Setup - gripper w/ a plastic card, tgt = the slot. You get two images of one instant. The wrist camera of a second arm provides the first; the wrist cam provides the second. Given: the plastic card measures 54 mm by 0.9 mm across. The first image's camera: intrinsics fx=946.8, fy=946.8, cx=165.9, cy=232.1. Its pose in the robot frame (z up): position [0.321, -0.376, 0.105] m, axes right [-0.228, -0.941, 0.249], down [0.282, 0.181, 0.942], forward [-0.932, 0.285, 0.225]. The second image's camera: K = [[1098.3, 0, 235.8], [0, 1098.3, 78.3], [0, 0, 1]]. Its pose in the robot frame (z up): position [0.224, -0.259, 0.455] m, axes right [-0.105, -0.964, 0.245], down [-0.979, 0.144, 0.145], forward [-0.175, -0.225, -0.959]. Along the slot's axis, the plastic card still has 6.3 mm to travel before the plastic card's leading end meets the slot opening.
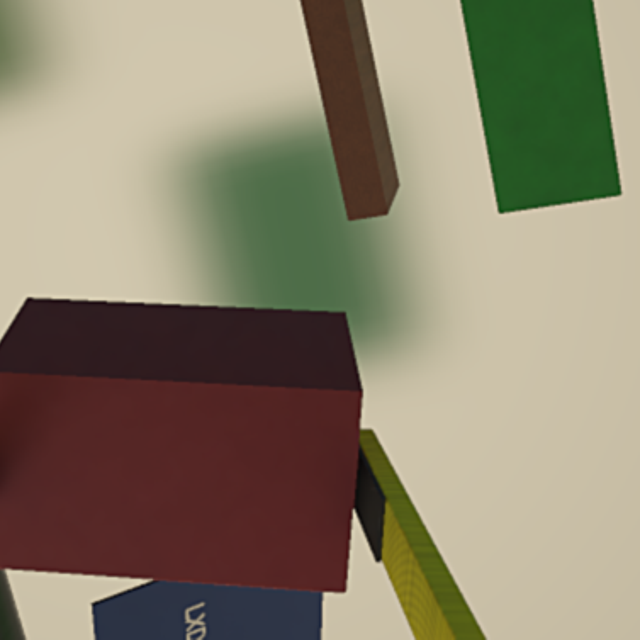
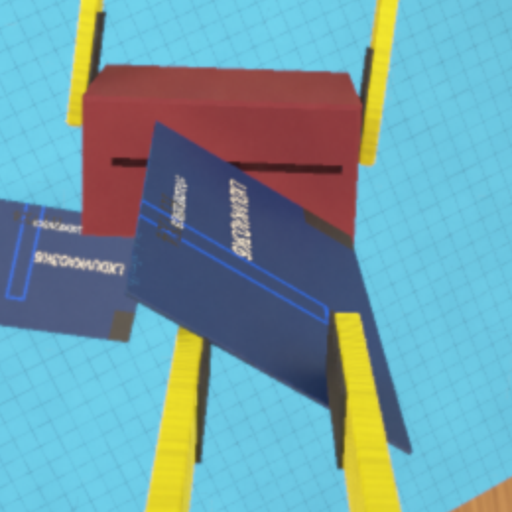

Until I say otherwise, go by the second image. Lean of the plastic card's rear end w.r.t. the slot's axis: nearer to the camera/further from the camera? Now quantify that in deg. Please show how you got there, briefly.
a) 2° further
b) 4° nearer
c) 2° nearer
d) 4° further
If it were straight, the plastic card would be seen about 17° from end-on
It's seen about 21° from end-on
Its rear end leans 21 - 17 = 4° further from the camera, so its tip points nearer to the camera
Final answer: d
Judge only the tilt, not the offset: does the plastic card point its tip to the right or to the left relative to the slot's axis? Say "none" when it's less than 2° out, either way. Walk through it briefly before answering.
Tip at (254, 180)
50 mm back along its center line: (263, 275)
If it were straight, that would be at (252, 256)
The difference has a component of 12.0 px to the right
At about 5.28 px/mm, that's 12.0 / 5.28 = 2.3 mm
Its rear end leans asin(2.3 / 50) = 3° that way, so its tip points to the left
Final answer: Left
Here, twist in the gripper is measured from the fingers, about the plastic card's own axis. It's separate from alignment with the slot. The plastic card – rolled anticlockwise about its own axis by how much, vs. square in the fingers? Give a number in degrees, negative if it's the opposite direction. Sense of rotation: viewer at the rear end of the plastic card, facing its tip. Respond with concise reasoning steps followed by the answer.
Across its tip, its midline runs from (160, 124) to (345, 234)
Square in the fingers, that would run from (144, 178) to (363, 182)
So it's rolled about 31° clockwise
Final answer: -31
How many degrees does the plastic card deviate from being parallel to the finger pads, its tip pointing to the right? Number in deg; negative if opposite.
-2
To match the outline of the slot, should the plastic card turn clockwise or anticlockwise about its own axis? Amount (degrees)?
Anticlockwise, 31°
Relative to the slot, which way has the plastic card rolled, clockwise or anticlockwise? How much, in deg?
Clockwise, 31°
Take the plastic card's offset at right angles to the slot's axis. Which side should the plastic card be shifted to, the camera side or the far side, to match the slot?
The camera side, 1.2 mm.
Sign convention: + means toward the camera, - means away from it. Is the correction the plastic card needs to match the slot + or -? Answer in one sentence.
The correction is +.
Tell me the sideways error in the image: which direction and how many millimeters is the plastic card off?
Right, 6.9 mm
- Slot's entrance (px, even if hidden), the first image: (181, 534)
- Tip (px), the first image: (214, 558)
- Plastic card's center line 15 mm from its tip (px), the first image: (215, 614)
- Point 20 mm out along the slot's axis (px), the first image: (179, 615)
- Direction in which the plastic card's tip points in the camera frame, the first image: [-0.04, -0.93, -0.38]
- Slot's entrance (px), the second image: (226, 166)
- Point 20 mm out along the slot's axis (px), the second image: (223, 190)
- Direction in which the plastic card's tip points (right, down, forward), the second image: [-0.02, -0.27, 0.96]
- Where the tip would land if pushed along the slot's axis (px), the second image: (254, 172)
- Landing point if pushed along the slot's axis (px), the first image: (215, 532)
